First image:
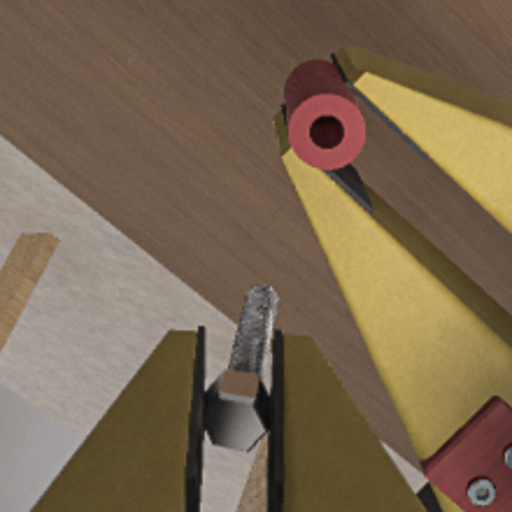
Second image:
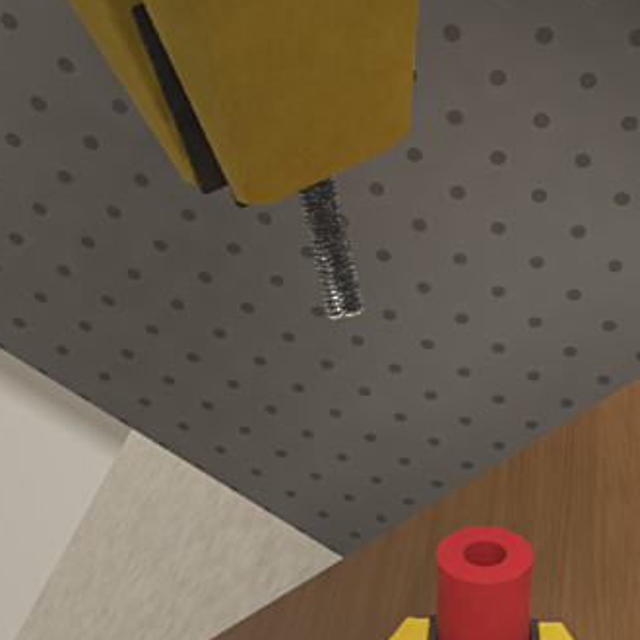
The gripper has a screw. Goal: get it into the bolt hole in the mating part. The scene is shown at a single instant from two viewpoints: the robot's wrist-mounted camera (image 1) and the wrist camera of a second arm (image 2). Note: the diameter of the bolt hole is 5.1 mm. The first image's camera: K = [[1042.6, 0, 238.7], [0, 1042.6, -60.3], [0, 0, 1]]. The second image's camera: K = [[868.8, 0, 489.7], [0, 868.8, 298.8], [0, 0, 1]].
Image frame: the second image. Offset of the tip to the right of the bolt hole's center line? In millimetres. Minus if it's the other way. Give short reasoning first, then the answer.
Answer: Tip at [346, 313], bolt hole at [484, 553]
Gap along the axis ≈ 29.6 mm
Pushed straight in, it lands at [355, 556]
Its miss has a component of 129.7 px left
Scale that way ≈ 8.68 px/mm
Offset = 129.7 / 8.68 = 14.9 mm
Answer: -14.9
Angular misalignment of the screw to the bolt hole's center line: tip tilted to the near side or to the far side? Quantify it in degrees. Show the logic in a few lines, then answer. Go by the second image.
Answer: If it were straight, the screw would be seen about 71° from end-on
It's seen about 73° from end-on
Its tail end leans 73 - 71 = 2° to the far side, so its tip points to the near side
Answer: 2 degrees to the near side
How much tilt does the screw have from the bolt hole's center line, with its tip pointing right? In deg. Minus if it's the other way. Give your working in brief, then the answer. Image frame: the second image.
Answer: Tip at [346, 313]
10 mm back along its center line: [324, 220]
If it were straight, that would be at [343, 219]
The difference has a component of 19.3 px left
At about 10.03 px/mm, that's 19.3 / 10.03 = 1.9 mm
Its tail end leans asin(1.9 / 10) = 11° that way, so its tip points right
Answer: 11
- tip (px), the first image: [262, 298]
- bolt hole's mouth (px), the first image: [327, 132]
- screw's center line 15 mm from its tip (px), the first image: [243, 380]
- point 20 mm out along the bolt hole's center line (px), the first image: [337, 177]
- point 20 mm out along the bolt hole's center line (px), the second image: [487, 396]
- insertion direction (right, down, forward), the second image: [-0.02, 0.95, 0.31]
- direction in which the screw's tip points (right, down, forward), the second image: [0.17, 0.94, 0.30]
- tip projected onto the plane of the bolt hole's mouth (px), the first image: [261, 209]
